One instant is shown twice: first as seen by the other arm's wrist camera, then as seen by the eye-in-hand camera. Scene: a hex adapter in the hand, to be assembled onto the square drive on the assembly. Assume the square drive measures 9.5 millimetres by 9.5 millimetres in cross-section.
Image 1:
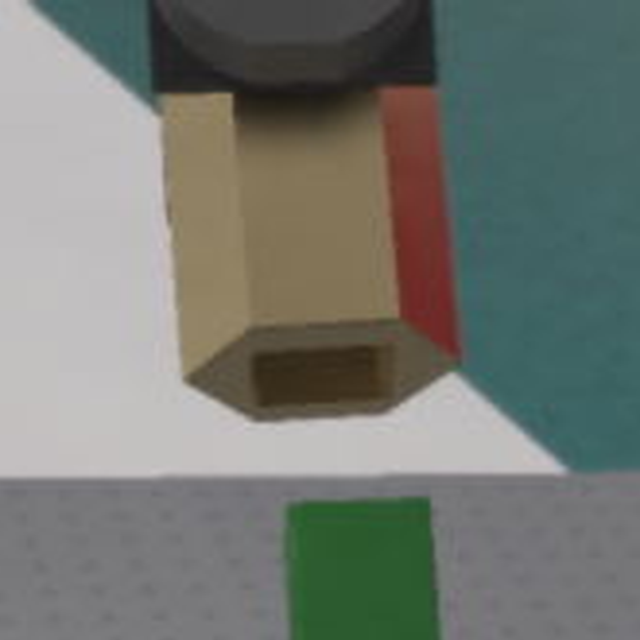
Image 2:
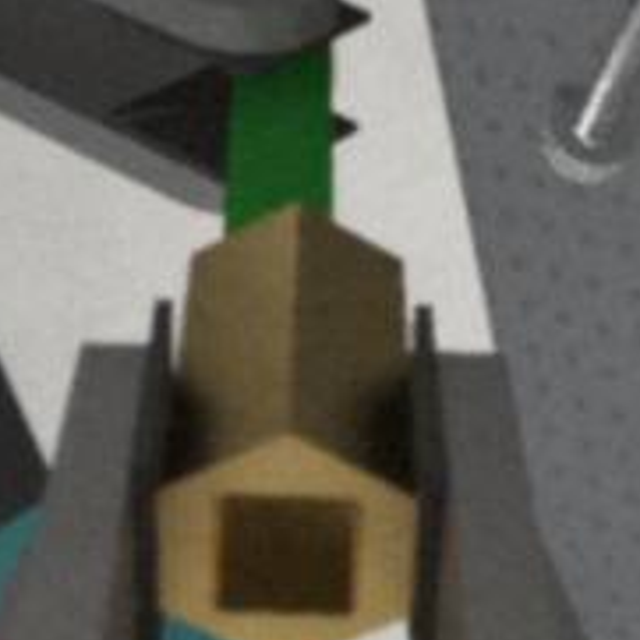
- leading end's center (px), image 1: [322, 376]
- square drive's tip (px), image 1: [354, 522]
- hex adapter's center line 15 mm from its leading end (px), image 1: [305, 170]
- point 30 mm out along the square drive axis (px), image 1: [326, 105]
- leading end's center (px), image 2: [295, 307]
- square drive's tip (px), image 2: [278, 254]
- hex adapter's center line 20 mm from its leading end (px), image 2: [290, 448]
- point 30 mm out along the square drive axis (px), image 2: [270, 459]
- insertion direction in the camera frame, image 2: [0.05, -0.54, 0.84]
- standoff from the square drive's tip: 11.1 mm
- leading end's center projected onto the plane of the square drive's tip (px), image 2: [297, 240]
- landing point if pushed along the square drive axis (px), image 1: [333, 531]

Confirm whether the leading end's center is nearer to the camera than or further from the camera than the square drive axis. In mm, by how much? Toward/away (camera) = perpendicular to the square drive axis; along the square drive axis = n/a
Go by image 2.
1.4 mm nearer

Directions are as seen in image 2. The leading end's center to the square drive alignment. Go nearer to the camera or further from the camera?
further

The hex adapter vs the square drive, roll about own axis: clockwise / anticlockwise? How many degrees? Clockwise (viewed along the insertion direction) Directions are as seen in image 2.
1° clockwise

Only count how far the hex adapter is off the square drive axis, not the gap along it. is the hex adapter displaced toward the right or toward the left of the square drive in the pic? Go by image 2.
toward the right

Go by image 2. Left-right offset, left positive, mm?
-1.6 mm
